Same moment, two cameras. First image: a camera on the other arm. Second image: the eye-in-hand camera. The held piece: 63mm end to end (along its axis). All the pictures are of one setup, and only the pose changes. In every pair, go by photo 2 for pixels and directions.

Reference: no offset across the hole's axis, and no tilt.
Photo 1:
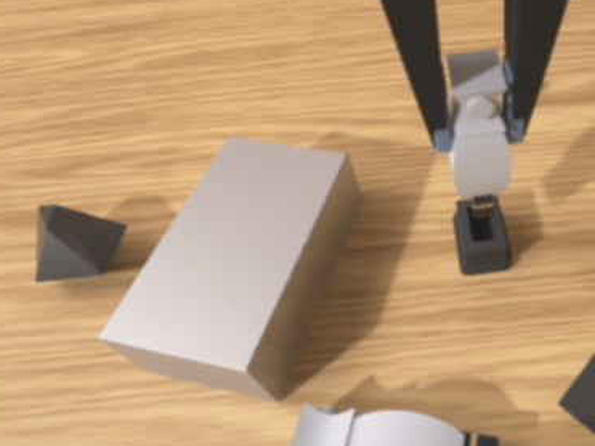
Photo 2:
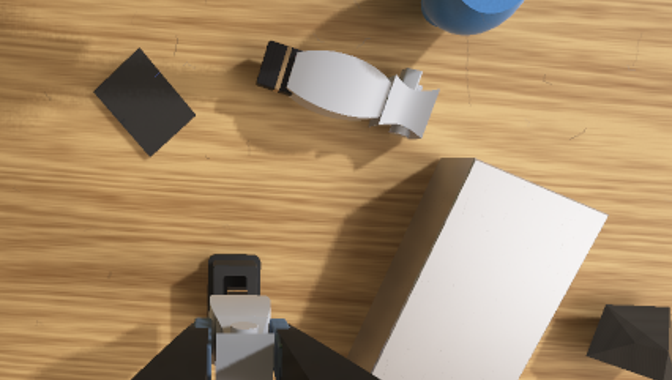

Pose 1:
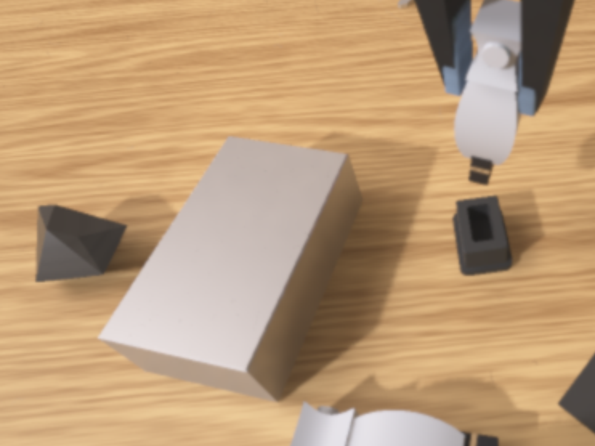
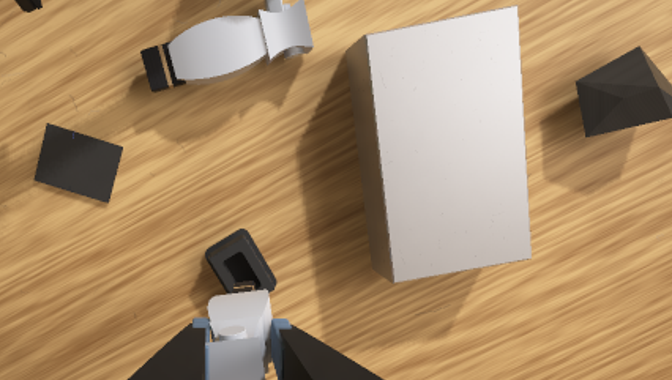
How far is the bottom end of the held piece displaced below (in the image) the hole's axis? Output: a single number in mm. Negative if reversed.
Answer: +4.7

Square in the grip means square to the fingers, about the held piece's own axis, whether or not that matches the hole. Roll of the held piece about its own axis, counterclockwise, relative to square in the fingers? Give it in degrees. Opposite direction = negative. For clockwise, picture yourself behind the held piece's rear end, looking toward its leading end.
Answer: +10
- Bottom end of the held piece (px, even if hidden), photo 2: (247, 301)

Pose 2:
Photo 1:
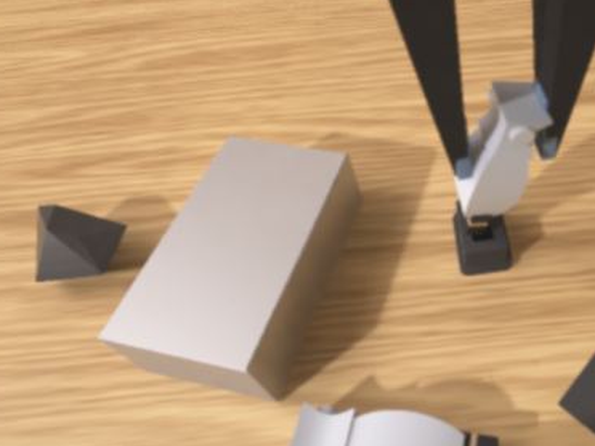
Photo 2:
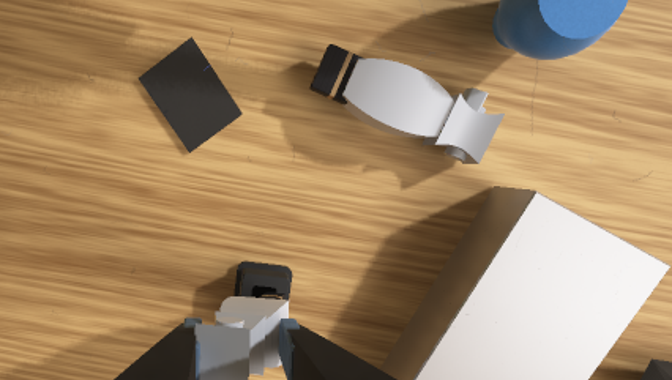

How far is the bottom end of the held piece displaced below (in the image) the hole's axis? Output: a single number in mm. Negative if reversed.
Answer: +0.5

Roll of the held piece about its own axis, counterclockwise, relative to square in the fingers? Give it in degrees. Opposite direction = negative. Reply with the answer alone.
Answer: -1
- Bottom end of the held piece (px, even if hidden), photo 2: (275, 312)

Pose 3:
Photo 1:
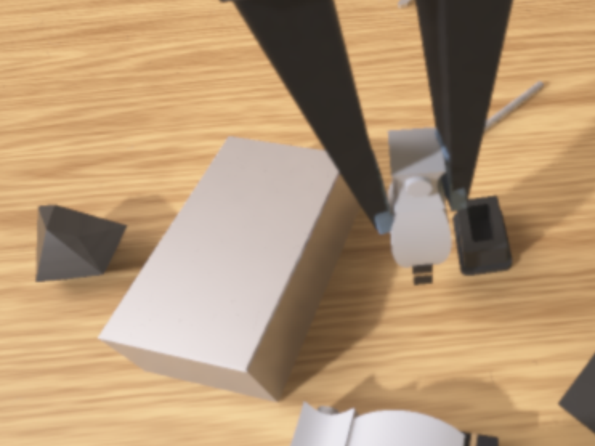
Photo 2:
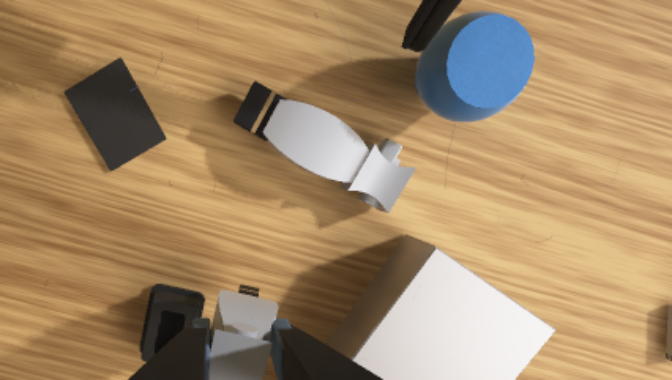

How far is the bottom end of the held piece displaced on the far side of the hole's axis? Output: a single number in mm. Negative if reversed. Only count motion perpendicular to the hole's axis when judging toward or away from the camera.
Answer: -12.7

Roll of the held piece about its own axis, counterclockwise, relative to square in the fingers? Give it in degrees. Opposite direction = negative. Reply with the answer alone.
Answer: -12
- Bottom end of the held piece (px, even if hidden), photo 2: (245, 305)
